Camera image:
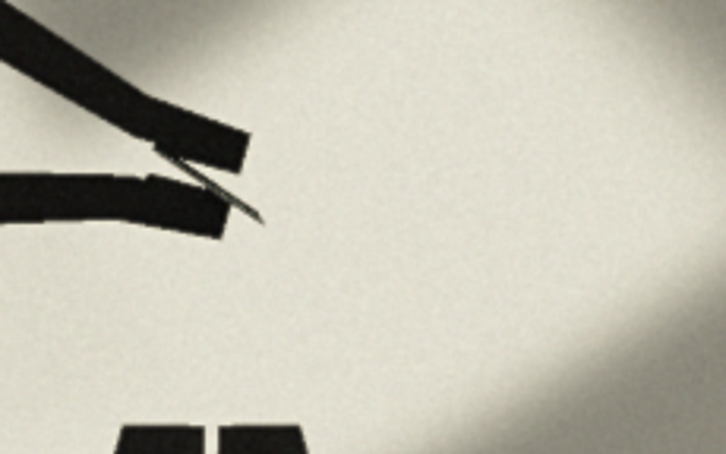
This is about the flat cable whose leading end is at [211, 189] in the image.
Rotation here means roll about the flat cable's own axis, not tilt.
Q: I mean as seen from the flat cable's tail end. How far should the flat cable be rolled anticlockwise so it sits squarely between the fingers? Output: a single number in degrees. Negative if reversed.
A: -18.5

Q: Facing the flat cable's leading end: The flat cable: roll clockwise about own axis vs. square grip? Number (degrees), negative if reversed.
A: +18.5

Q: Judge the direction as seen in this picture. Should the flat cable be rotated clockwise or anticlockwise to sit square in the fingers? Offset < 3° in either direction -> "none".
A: anticlockwise
